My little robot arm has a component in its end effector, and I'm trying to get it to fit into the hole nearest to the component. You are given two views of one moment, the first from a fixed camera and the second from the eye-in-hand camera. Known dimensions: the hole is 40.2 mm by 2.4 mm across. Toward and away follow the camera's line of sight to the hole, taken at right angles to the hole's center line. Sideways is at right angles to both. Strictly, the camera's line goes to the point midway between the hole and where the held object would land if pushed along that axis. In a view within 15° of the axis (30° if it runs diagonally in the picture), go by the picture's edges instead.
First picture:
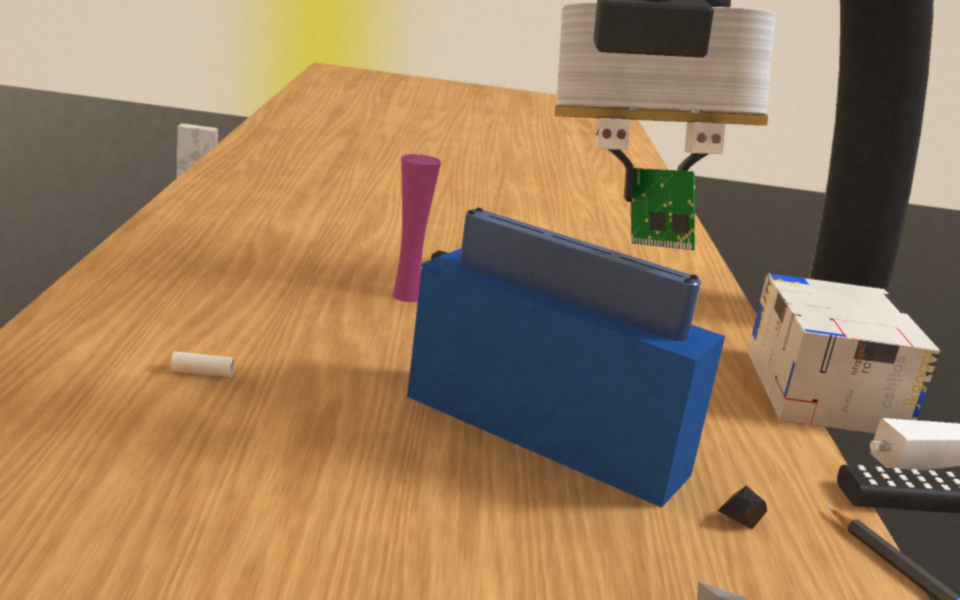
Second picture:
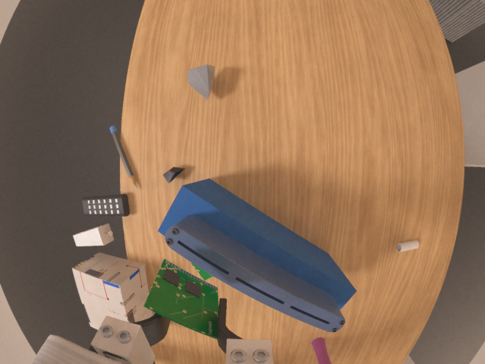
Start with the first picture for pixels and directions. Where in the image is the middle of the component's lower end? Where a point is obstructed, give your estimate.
[662, 246]
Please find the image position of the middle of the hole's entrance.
[651, 266]
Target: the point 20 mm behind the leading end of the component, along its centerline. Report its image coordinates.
[662, 213]
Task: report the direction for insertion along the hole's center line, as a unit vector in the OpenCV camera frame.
[-0.13, 0.92, 0.38]
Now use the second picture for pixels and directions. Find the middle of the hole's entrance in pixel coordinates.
[203, 258]
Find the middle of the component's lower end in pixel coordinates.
[190, 274]
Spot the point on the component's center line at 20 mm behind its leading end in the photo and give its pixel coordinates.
[187, 293]
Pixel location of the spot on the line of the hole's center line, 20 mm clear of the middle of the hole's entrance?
[194, 272]
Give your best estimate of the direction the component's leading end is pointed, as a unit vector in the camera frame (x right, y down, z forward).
[-0.13, -0.13, 0.98]
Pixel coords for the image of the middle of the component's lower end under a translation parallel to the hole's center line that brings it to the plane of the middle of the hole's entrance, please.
[195, 267]
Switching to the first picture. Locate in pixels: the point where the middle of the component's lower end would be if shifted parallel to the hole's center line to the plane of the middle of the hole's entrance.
[659, 263]
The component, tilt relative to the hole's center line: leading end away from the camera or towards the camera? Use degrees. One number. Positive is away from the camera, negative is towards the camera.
0
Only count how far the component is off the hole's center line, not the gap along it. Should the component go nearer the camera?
Yes
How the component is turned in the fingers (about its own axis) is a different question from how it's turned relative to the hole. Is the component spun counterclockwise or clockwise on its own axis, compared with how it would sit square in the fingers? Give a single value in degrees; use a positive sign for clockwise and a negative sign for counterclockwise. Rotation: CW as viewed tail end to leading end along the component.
31
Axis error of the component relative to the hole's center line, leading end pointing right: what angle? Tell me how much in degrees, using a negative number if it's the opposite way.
12
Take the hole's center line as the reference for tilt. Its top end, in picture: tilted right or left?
left
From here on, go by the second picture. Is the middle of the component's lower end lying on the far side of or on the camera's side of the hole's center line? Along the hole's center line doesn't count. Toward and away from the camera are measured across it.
far side
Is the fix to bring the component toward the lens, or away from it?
Toward the lens, 9.7 mm.
